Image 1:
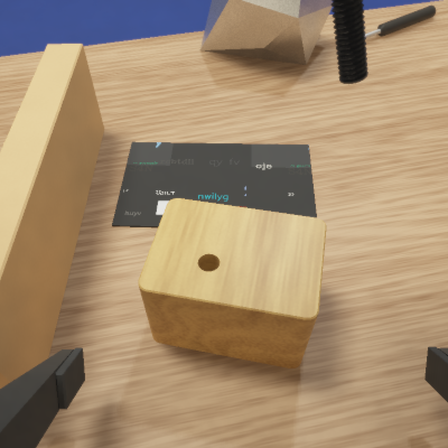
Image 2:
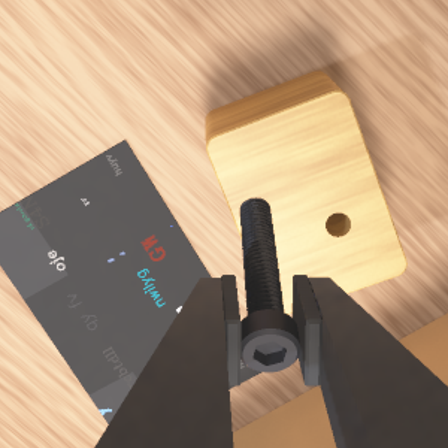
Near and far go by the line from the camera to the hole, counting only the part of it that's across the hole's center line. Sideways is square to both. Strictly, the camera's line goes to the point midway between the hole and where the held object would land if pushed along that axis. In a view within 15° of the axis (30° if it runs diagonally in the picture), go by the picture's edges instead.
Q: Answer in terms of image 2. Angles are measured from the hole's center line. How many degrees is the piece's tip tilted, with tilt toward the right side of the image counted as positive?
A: 7°

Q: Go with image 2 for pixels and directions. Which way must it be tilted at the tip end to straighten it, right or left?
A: left

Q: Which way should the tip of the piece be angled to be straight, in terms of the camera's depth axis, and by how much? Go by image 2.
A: Away from the camera, 18°

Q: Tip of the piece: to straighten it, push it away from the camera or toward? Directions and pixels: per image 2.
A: Away

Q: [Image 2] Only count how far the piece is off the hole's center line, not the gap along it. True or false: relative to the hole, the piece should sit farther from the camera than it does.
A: True

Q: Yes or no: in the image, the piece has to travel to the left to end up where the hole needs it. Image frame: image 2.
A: No

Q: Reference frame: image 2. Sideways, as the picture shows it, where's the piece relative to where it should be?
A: Too far left
